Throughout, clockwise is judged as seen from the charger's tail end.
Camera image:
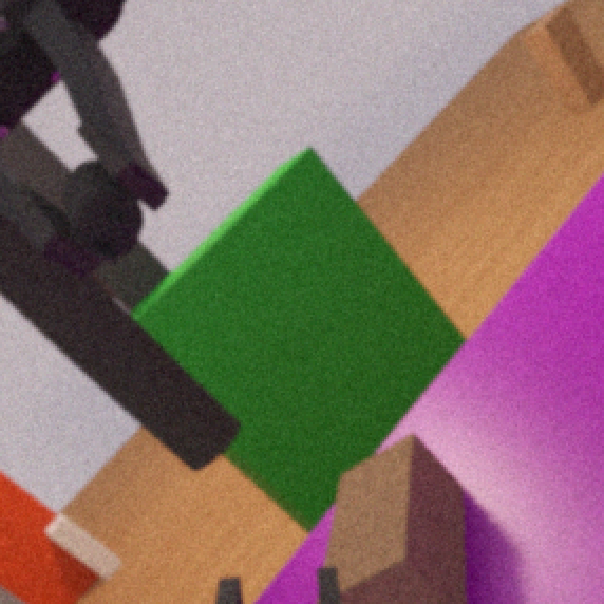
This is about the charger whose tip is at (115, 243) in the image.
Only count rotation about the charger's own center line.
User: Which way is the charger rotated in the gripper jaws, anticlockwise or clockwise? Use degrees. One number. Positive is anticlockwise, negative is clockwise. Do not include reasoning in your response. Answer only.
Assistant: -19
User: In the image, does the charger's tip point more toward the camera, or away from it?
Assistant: Toward
